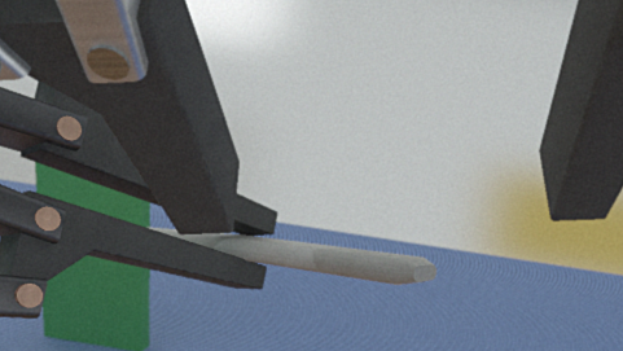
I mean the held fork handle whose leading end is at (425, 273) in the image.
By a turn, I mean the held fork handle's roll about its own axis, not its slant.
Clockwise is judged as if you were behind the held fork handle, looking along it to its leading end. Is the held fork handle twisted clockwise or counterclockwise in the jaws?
Clockwise
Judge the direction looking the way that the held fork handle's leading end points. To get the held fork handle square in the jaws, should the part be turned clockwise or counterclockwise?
Counterclockwise
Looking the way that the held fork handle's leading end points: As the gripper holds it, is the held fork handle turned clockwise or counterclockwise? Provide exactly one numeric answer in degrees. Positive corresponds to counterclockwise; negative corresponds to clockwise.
-18
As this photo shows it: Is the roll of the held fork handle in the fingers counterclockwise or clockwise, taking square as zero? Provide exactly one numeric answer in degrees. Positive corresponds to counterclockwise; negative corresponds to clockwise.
18
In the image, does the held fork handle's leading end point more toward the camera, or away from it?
Toward
